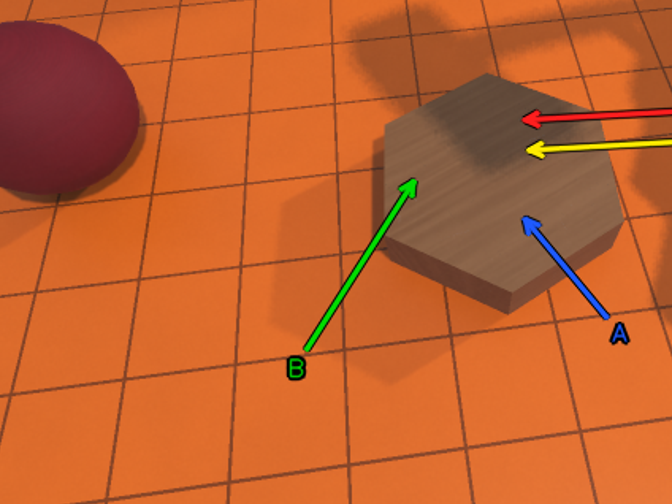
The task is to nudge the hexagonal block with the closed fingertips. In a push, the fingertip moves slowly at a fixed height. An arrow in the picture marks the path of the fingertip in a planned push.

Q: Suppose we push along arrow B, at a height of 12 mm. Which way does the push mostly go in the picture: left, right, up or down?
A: up

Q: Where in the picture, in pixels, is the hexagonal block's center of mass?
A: (496, 185)

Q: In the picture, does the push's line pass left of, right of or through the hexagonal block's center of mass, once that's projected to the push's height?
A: Left of it

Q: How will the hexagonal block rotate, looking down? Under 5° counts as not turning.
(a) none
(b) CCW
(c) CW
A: c
